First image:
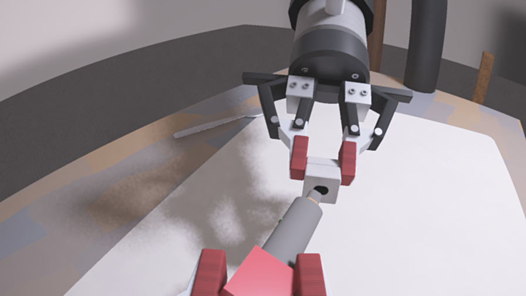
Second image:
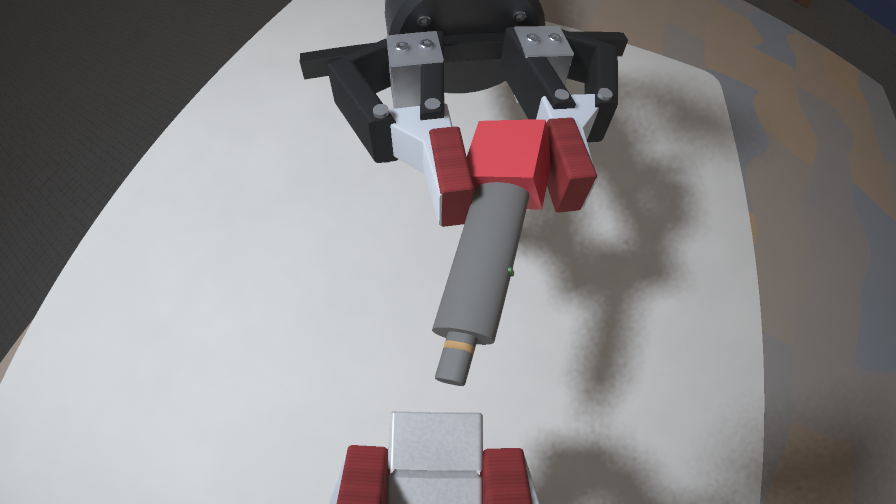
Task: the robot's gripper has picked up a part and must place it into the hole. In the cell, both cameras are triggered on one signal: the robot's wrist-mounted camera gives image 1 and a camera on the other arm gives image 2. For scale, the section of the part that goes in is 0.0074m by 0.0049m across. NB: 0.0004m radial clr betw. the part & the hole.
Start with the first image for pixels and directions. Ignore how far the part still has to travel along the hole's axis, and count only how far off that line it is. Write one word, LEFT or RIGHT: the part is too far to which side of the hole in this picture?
LEFT
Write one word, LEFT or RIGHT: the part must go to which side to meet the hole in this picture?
RIGHT
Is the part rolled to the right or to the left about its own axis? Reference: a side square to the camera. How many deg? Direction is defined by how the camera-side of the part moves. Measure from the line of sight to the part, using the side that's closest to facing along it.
Right, 5°
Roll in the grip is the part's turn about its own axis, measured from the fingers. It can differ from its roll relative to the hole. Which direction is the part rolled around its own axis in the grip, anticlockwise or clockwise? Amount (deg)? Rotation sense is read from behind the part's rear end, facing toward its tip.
Clockwise, 21°
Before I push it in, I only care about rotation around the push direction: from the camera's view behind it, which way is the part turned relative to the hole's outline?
Clockwise
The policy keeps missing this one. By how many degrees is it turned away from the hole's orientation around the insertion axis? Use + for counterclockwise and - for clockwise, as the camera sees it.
-21°
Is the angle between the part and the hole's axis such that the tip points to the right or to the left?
Right
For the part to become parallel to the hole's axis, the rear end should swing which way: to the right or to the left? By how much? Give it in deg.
Right, 15°
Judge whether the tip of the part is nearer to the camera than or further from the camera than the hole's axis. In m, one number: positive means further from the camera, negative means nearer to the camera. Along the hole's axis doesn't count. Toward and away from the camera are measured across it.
-0.002
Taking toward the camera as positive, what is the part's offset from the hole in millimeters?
2 mm
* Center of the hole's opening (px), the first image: (320, 190)
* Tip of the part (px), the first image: (315, 194)
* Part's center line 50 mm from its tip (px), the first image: (276, 262)
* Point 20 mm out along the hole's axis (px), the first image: (320, 213)
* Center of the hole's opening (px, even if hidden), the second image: (436, 416)
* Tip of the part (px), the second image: (449, 382)
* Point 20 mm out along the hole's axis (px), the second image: (437, 333)
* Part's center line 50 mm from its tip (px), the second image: (498, 204)
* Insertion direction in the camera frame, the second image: [-0.01, 0.90, -0.44]
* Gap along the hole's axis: 0.008 m
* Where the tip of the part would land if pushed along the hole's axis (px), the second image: (449, 415)
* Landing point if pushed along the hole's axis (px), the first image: (316, 186)
